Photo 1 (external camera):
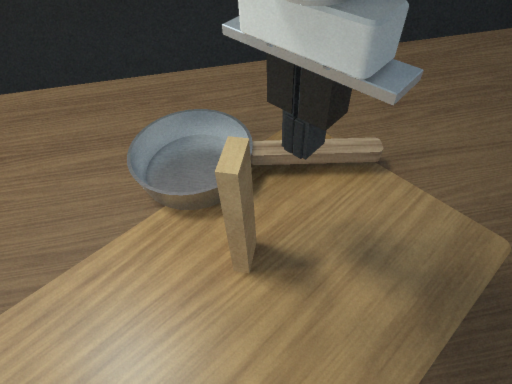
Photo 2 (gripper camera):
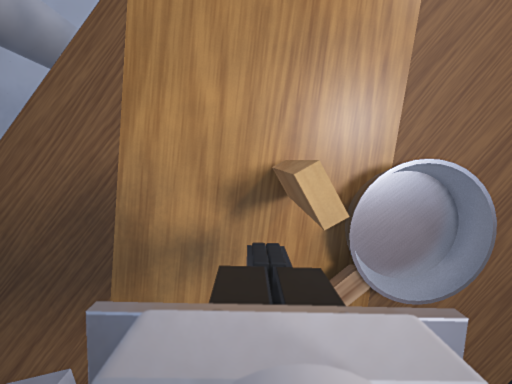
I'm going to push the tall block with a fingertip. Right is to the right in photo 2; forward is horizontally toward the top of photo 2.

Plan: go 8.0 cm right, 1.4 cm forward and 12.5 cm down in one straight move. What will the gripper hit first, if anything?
The tall block
